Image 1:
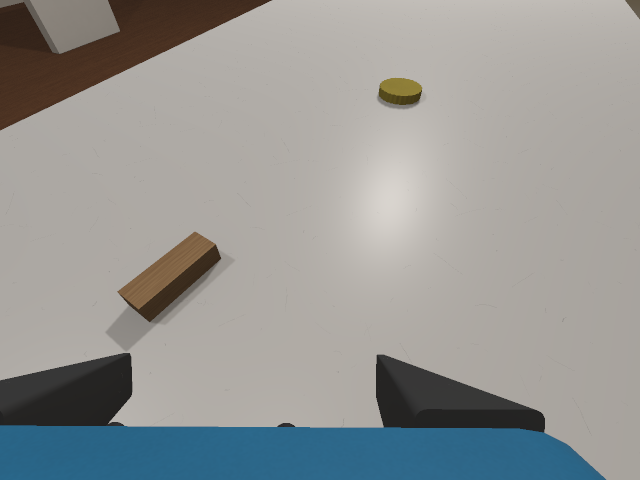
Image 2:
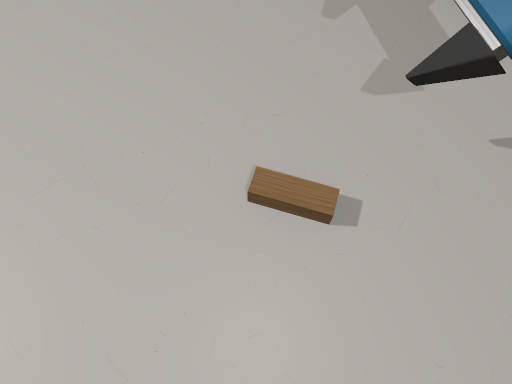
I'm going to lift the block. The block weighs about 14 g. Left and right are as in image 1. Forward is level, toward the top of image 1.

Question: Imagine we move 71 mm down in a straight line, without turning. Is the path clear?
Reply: No
